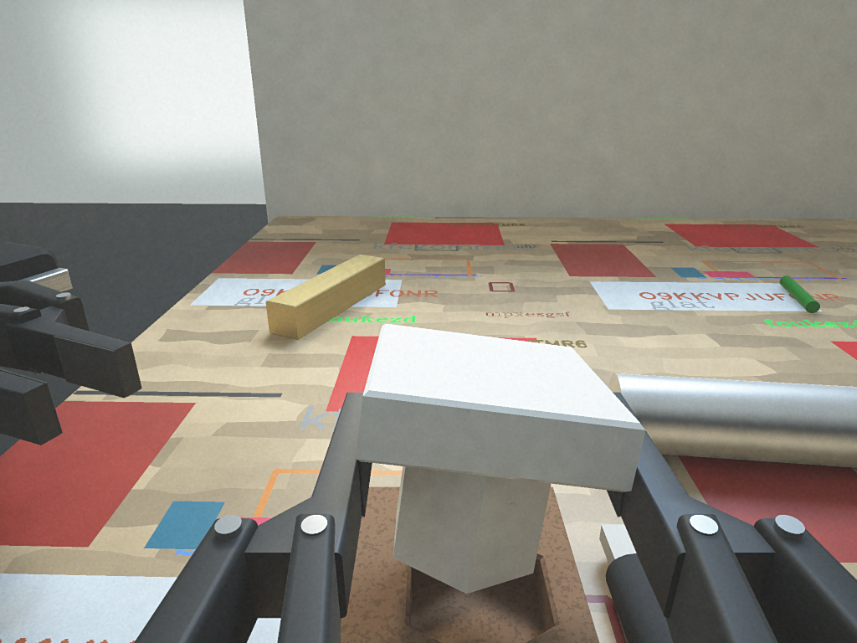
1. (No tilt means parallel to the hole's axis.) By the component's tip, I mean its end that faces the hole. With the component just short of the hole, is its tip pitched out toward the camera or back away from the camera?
Out toward the camera

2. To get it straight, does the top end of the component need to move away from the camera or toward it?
Toward

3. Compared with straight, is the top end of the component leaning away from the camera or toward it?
Away

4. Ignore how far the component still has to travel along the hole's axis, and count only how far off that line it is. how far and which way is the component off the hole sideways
5 mm left

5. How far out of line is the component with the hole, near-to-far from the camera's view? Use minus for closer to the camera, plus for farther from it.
+3 mm

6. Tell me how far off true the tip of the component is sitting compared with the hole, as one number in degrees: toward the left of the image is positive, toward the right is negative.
7°

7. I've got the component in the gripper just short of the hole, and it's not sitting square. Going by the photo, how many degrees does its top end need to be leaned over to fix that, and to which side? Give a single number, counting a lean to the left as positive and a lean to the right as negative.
7°

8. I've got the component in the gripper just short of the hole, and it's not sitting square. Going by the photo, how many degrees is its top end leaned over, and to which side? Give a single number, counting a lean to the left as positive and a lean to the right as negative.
-7°
